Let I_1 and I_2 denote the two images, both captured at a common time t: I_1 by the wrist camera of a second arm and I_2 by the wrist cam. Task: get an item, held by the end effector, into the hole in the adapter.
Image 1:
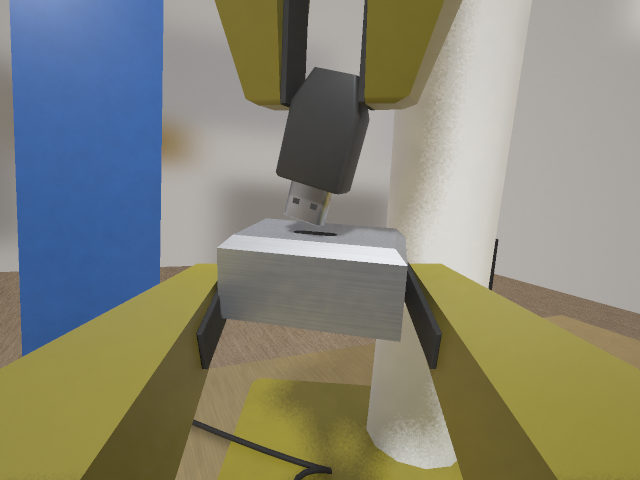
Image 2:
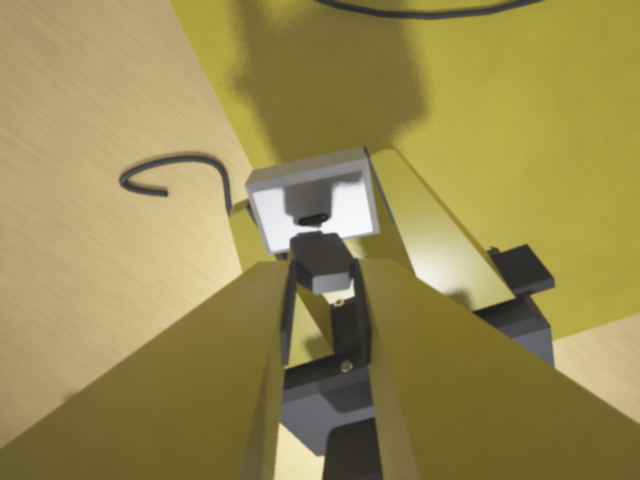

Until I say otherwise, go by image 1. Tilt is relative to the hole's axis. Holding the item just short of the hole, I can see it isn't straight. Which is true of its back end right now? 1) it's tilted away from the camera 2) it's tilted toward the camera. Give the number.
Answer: 2
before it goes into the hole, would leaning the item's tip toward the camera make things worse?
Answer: no
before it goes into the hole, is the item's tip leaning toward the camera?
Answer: no
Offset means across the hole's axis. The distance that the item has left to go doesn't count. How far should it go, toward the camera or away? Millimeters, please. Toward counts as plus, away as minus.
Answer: -2.4 mm
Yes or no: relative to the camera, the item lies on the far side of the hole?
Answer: No
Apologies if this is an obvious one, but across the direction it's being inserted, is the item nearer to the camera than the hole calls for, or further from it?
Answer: nearer
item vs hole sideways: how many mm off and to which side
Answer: 2.3 mm, left
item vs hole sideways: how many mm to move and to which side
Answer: 2.3 mm, right
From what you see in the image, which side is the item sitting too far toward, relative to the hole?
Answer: The left
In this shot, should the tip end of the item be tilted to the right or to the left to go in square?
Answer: It should be tilted to the right.
